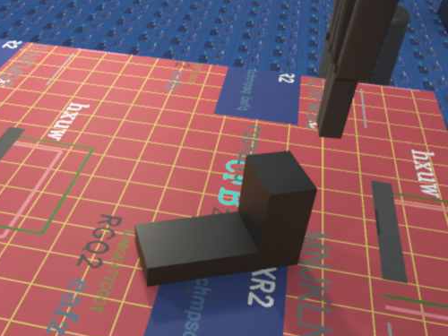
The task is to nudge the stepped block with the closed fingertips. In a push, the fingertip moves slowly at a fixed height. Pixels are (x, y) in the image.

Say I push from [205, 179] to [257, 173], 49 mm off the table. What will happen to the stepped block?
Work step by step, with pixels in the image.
In the image, it goes mostly right.
The center of mass is at [241, 225]. Projected to the push's height, it's at [247, 189].
The push's line passes above the center of mass.
Pushing right, above the center of mass, turns it clockwise.
Answer: It slides, and turns clockwise by about 20° (seen from above).
